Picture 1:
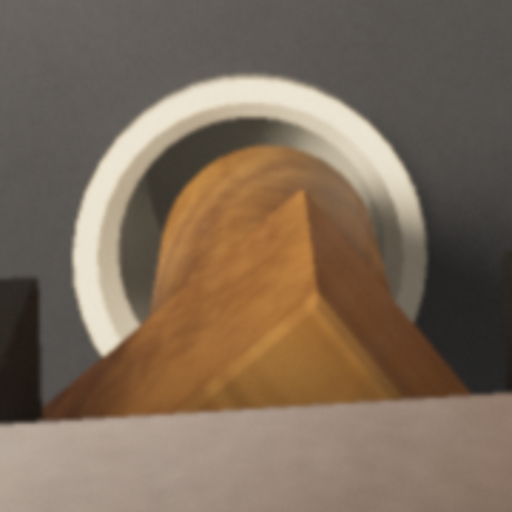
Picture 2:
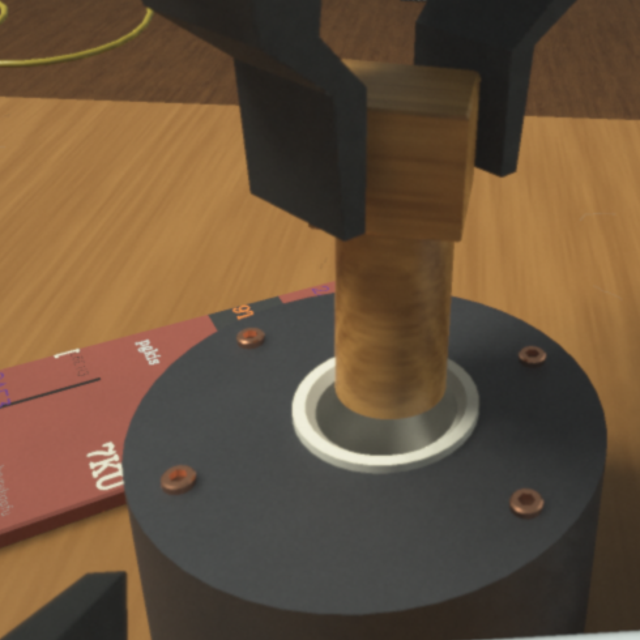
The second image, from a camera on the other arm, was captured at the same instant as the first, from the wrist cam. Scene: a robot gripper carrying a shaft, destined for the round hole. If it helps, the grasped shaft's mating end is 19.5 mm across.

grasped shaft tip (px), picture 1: x=269, y=254
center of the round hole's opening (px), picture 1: x=250, y=256
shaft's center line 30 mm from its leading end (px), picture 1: x=276, y=397
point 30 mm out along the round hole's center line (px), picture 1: x=233, y=399
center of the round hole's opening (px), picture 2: x=386, y=400
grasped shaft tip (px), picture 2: x=391, y=384
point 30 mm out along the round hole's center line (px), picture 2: x=385, y=252
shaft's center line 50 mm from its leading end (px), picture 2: x=399, y=118
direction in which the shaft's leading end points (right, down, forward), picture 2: [-0.08, 0.91, 0.41]
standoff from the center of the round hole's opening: 1.9 mm
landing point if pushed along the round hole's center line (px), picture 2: x=391, y=393
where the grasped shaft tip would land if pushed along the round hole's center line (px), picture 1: x=269, y=247
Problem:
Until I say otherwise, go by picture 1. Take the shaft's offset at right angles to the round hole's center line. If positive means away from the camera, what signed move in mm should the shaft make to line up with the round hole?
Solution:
+1.1 mm
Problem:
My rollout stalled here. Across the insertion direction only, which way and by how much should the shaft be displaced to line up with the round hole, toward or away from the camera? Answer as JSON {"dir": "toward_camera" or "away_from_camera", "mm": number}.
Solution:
{"dir": "away_from_camera", "mm": 1.1}
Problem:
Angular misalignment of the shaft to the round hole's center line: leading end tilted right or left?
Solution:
left
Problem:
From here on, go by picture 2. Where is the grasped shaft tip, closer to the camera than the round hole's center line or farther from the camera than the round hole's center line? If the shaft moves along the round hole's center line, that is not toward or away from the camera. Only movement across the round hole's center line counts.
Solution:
farther
